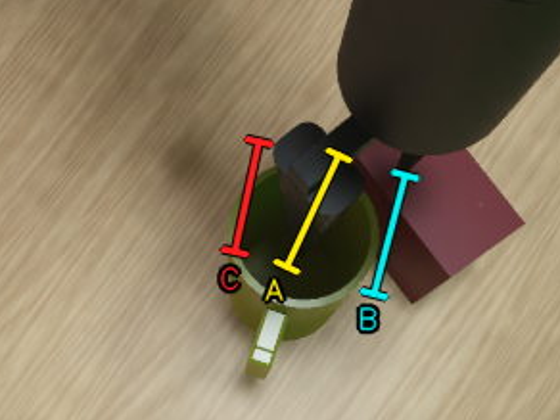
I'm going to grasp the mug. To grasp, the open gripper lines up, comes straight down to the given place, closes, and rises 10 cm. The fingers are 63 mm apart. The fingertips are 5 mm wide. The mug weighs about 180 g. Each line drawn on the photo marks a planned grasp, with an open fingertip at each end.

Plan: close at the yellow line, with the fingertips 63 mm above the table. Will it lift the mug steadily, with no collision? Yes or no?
Yes
